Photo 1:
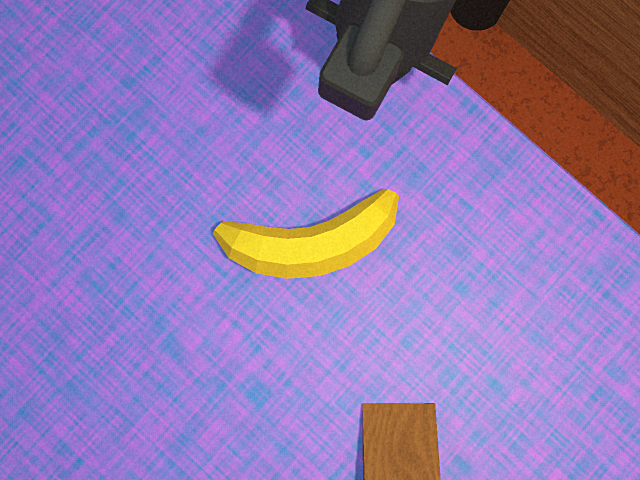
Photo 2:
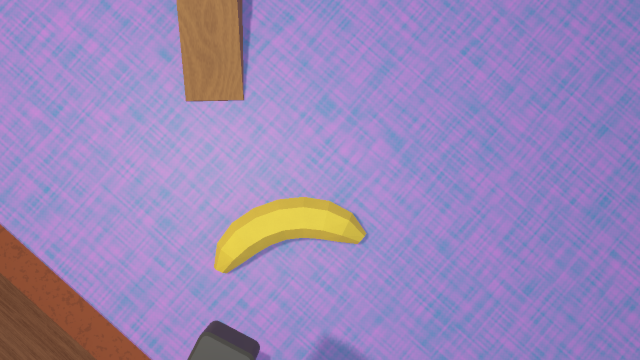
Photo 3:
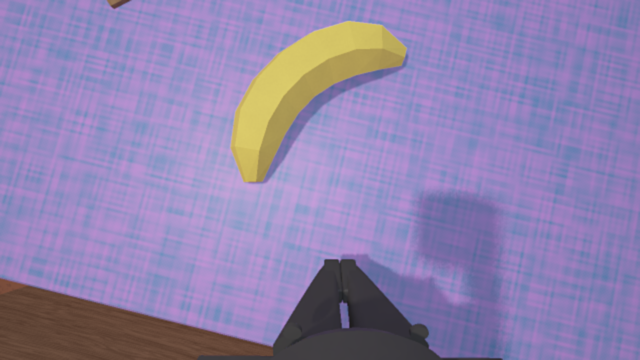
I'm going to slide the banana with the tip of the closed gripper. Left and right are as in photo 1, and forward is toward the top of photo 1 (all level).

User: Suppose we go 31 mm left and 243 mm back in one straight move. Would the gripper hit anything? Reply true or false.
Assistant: true
